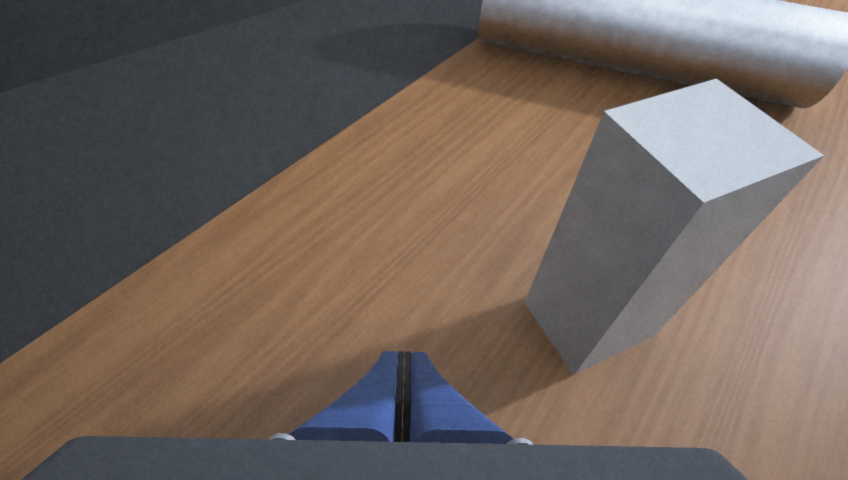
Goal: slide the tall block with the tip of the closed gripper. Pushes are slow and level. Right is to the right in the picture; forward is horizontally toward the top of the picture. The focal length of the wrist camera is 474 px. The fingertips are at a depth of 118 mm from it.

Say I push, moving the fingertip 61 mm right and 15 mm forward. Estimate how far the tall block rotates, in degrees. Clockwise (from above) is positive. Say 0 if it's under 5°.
-44

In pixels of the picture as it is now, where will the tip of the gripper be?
(629, 335)

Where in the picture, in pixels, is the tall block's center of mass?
(634, 248)

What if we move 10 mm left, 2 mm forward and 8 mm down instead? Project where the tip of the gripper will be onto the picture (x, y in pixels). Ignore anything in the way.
(364, 389)

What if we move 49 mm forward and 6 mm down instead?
(407, 242)
